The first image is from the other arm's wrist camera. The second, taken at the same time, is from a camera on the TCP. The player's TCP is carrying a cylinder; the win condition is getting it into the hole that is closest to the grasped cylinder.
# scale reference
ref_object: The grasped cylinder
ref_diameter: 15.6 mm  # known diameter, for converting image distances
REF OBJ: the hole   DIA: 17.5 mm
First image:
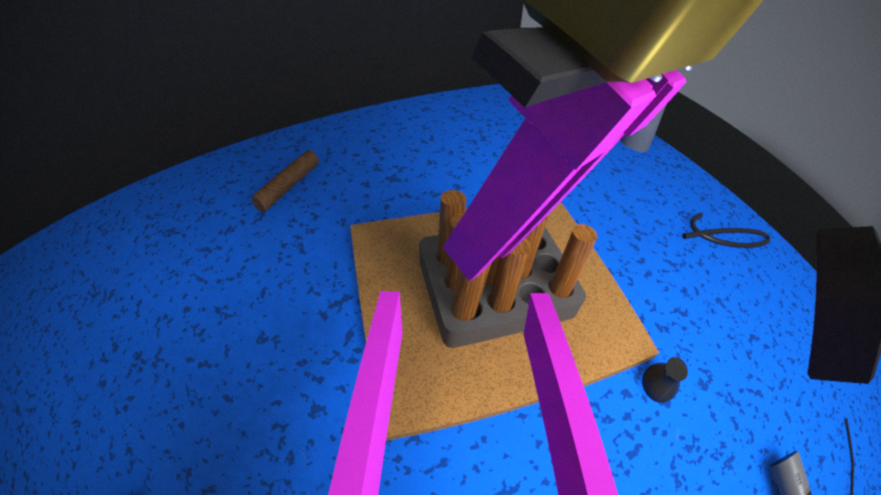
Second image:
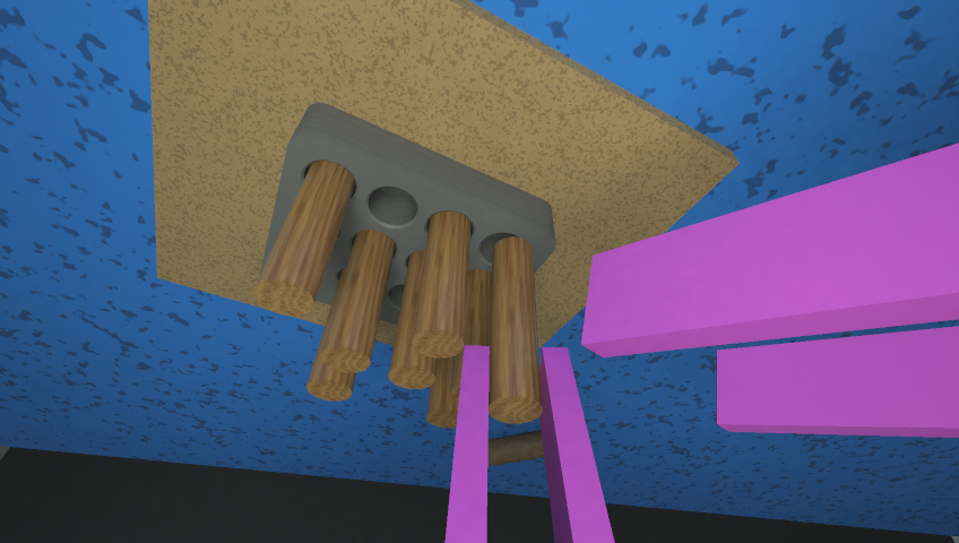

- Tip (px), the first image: (463, 310)
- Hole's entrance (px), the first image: (467, 307)
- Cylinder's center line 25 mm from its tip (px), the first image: (469, 286)
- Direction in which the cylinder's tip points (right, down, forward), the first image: [-0.08, 0.66, 0.74]
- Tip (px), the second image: (512, 252)
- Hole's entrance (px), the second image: (502, 251)
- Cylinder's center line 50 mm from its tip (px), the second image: (514, 357)
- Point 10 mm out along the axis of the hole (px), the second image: (502, 269)
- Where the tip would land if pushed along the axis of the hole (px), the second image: (512, 251)
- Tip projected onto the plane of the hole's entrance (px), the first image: (463, 310)

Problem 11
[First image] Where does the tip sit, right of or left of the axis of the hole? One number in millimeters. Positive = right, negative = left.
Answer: -2

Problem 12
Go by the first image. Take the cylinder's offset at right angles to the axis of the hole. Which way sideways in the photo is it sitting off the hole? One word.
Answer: left

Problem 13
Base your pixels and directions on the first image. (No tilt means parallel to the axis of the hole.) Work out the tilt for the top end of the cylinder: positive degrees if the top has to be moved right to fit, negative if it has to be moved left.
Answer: -3°

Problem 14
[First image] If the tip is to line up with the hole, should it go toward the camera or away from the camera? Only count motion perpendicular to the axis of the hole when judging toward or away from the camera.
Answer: Away

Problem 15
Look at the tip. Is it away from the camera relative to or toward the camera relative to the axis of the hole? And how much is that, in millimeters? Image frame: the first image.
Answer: Toward, 3 mm

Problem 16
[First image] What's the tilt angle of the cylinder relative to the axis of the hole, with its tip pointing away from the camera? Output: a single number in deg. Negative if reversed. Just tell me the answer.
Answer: +1
